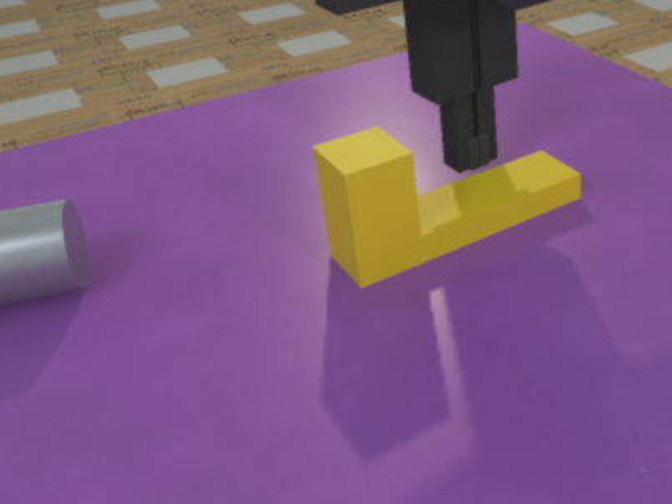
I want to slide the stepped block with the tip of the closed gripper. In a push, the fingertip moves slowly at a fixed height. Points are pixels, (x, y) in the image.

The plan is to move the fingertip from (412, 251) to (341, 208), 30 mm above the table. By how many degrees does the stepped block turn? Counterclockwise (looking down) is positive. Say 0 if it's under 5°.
-18
